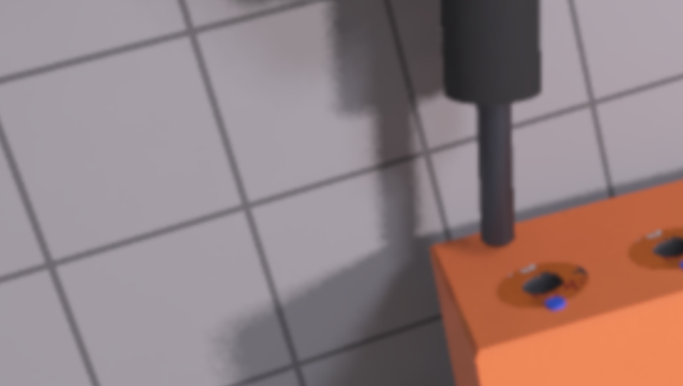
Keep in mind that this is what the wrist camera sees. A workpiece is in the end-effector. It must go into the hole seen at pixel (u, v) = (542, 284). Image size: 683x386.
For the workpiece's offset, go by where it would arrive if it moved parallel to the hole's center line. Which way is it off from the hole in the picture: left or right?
Left
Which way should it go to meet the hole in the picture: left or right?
Right
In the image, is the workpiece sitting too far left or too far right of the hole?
Left
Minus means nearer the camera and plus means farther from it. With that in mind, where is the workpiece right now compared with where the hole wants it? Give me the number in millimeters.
+9.6 mm
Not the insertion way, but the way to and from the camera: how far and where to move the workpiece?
9.6 mm closer to the camera
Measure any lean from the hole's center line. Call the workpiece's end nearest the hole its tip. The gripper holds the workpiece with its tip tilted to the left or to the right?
The tip is tilted to the left.
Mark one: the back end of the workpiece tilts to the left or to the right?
right
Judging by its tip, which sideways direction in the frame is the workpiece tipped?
Left
